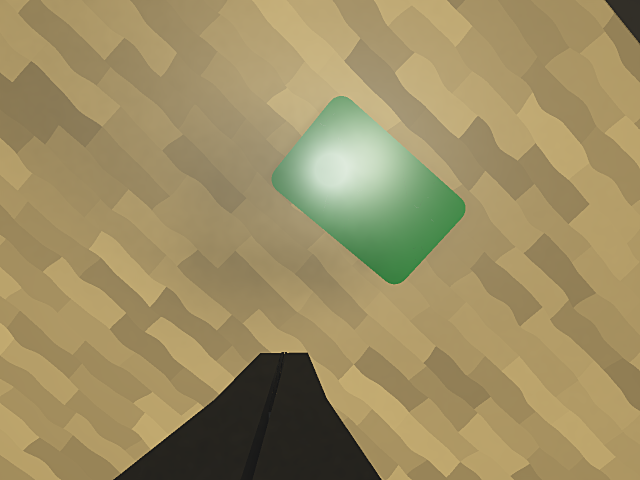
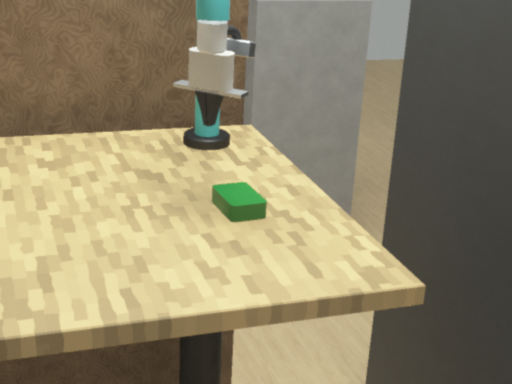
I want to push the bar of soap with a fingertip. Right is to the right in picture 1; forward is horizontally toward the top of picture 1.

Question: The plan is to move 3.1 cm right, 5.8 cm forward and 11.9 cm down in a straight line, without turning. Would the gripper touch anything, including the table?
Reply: Yes.
